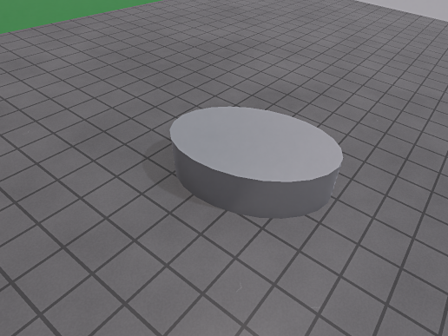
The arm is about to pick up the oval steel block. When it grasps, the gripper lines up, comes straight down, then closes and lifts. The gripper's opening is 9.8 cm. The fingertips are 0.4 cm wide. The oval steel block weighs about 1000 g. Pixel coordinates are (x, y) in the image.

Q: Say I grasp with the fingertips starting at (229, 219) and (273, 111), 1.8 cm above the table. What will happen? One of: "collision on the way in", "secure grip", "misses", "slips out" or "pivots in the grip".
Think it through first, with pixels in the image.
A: Way in: clear.
The fingers overlap it by 0.9 cm from their tips.
Width at the pads: 6.4 cm
Once gripped, the pads press on it head-on.
Weight: about 1000 g
Center of mass: (253, 157), 0.2 cm horizontally from the middle of where it's gripped
The pads can hold that.
Answer: secure grip
